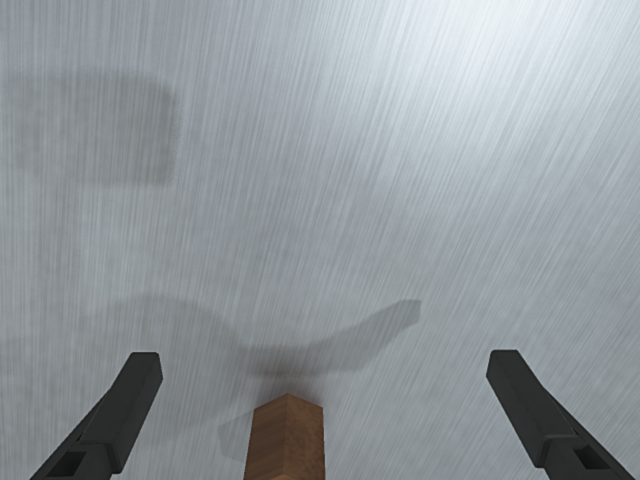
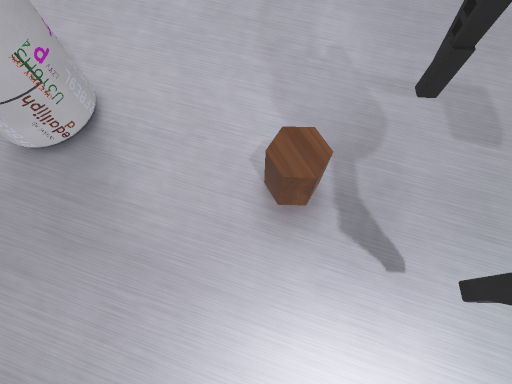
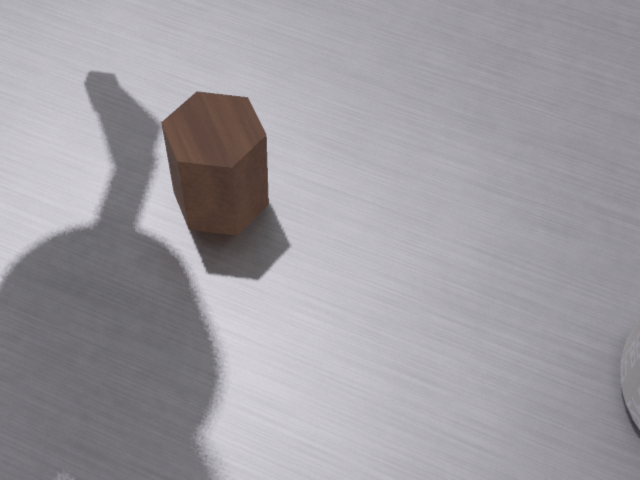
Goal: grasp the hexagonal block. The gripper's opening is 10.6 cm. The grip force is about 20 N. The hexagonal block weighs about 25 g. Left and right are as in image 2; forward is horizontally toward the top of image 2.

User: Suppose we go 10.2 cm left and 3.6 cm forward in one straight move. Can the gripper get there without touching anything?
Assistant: Yes.
